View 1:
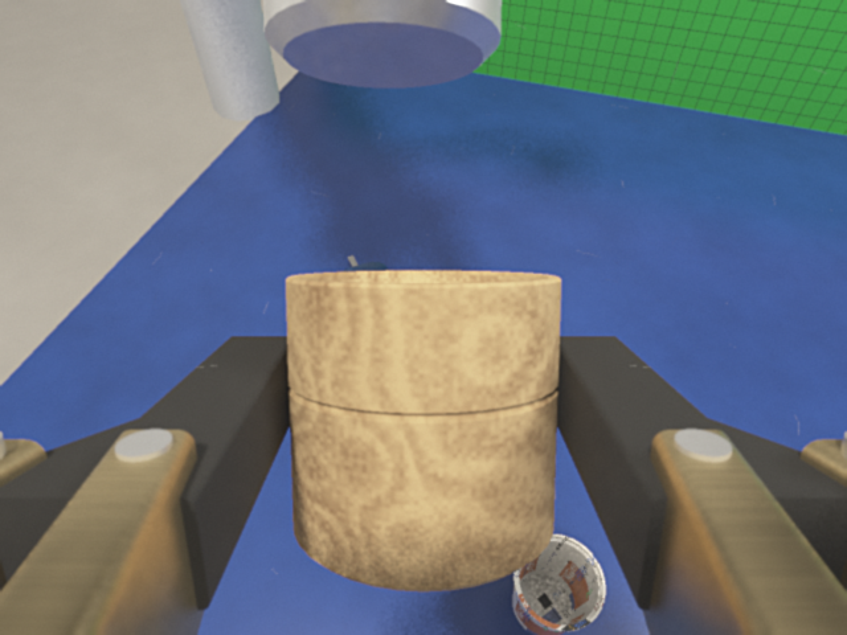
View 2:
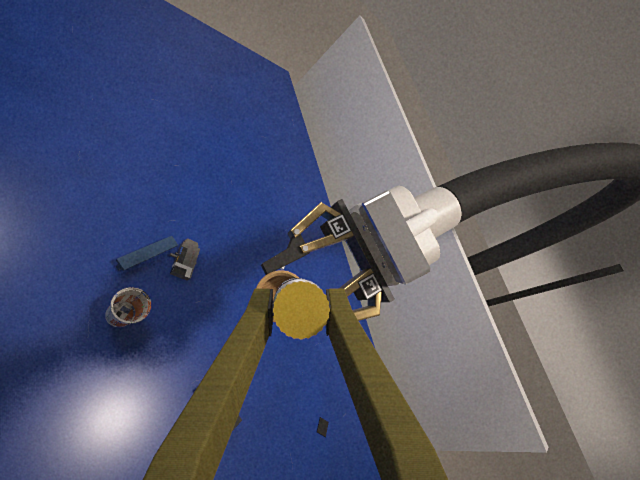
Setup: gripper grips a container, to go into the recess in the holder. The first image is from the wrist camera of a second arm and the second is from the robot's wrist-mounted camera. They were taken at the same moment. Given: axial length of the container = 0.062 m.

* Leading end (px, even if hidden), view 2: (295, 299)
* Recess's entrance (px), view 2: (280, 296)
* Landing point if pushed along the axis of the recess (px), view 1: (386, 279)

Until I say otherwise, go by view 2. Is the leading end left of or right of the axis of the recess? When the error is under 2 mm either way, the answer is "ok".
Right
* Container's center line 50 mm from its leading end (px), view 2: (300, 307)
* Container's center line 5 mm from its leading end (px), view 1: (383, 17)
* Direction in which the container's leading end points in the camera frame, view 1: [0.00, 0.99, 0.12]
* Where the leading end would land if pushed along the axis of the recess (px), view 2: (294, 296)
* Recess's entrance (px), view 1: (423, 275)
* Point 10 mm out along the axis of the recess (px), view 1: (423, 204)
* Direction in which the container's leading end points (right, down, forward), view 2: [-0.12, 0.11, 0.99]
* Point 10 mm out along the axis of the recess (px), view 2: (280, 297)

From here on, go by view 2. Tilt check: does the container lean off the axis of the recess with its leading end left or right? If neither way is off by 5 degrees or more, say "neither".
neither
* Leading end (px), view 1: (384, 60)

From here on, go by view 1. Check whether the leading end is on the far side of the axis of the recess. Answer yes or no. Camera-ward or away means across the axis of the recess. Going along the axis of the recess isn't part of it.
No

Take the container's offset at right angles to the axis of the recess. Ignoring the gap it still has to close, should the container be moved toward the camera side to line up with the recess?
No
